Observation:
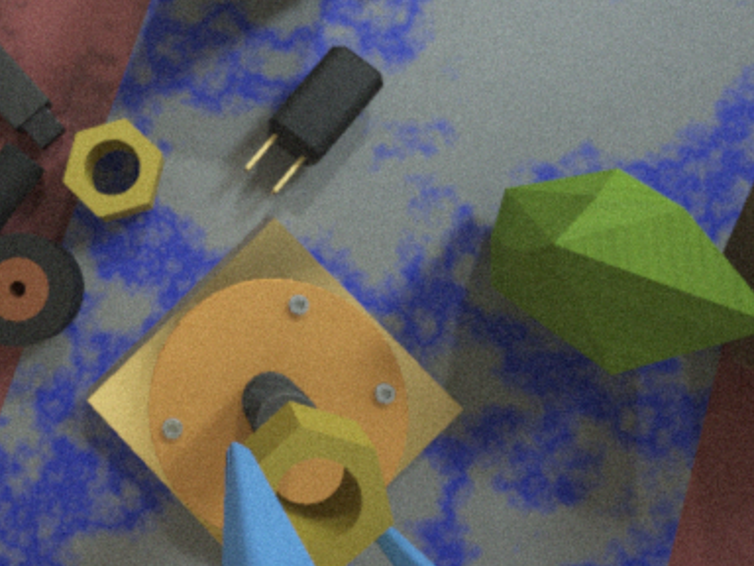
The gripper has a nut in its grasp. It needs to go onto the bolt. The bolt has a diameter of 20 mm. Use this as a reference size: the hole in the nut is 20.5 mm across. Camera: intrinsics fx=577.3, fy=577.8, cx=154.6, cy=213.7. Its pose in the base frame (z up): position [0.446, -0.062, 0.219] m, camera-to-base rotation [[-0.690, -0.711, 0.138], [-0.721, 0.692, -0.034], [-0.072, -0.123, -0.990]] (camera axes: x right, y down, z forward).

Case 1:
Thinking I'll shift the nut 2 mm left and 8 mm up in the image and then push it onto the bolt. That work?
No. Tilt the nut's back end 3° right and 6° up in the image, pivoting on its leading end. Then make that move, and push it straight on.

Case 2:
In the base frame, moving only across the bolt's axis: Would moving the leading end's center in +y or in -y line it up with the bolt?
-y

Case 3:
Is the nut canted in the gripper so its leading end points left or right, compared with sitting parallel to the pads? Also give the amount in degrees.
0°

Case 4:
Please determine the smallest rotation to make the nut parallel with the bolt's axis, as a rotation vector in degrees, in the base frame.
[6, 2, 0]

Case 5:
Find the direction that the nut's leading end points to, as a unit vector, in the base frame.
[0.12, -0.11, -0.99]

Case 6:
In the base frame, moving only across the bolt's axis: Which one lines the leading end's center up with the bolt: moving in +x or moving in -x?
+x

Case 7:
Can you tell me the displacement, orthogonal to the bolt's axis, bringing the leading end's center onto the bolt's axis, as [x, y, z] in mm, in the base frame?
[7.4, -3.8, 0.6]
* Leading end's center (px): (305, 466)
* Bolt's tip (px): (289, 427)
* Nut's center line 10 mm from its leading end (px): (312, 485)
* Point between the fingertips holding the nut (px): (309, 490)
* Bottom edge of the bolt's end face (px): (289, 459)
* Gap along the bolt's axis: 8 mm
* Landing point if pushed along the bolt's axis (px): (298, 456)
